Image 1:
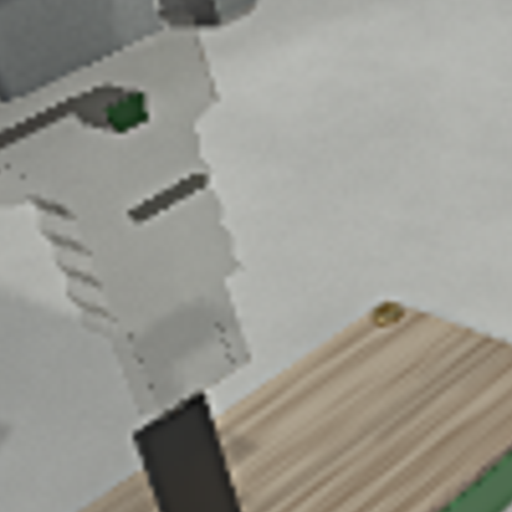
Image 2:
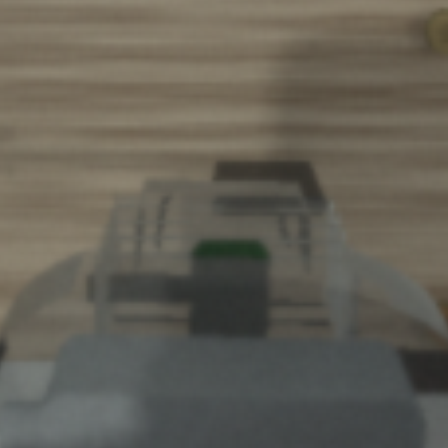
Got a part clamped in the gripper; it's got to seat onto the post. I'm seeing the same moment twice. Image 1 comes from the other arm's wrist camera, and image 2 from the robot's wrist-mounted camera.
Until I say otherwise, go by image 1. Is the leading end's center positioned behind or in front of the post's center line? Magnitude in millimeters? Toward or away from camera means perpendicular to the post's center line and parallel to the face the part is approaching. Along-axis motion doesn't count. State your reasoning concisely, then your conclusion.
Leading end at (195,384), post at (169,414)
Gap along the axis ≈ 2.0 mm
Pushed straight on, it lands at (198,395)
Its miss has a component of 9.3 px away from the viewer
Scale that way ≈ 3.75 px/mm
Offset = 9.3 / 3.75 = 2.5 mm
Answer: 2.5 mm behind
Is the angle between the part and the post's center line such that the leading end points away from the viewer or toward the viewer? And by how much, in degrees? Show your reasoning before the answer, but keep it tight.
If it were straight, the part would be seen about 58° from end-on
It's seen about 61° from end-on
Its rear end leans 61 - 58 = 3° away from the viewer, so its leading end points toward the viewer
Answer: 3° toward
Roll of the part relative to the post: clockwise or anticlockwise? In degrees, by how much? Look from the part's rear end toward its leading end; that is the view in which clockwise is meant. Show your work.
Across its leading end, its midline runs from (148,415) to (239,355)
Matched to the post, that would run from (149,416) to (238,354)
So it's rolled about 2° clockwise
Answer: 2° clockwise
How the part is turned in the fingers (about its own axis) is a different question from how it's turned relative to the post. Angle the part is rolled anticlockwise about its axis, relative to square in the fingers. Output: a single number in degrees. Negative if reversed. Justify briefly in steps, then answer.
Across its leading end, its midline runs from (148,415) to (239,355)
Square in the fingers, that would run from (149,416) to (238,354)
So it's rolled about 2° clockwise
Answer: -2
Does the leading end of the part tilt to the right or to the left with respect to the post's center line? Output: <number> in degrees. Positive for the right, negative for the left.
+3
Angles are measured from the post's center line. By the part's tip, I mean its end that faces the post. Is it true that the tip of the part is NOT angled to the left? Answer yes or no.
yes
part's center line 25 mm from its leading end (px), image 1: (138,231)
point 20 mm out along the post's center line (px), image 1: (130,296)
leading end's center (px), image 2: (221,207)
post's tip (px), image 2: (269,205)
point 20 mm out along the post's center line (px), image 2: (276,247)
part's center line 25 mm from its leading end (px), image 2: (224,281)
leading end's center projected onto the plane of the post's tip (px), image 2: (221,204)
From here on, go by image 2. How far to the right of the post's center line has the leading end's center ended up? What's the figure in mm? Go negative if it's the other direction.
-5.4
